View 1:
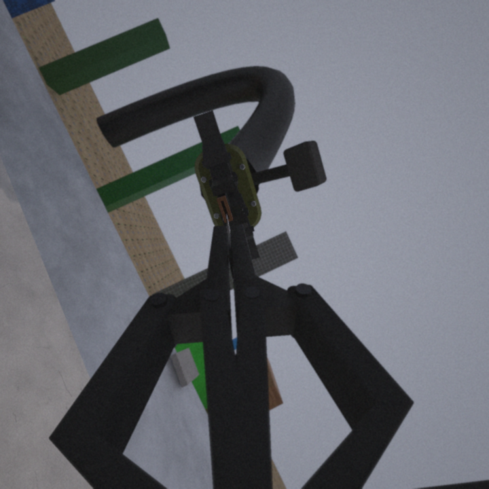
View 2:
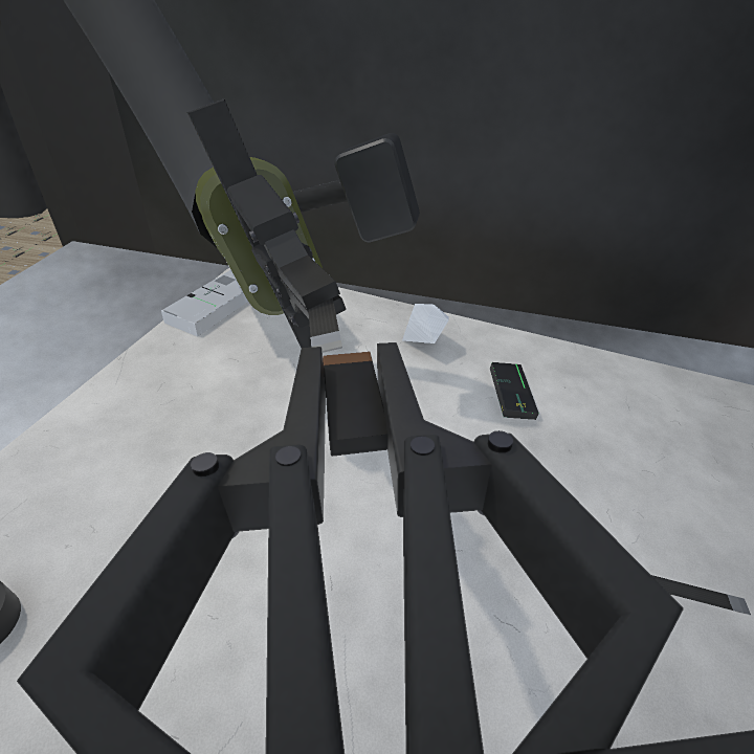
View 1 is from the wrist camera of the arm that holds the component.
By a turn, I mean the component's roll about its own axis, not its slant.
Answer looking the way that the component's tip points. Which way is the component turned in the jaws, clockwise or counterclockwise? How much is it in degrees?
7° counterclockwise

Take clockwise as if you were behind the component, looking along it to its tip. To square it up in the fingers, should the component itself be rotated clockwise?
Yes

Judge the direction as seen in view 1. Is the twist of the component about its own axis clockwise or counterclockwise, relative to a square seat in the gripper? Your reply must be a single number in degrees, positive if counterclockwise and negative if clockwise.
7
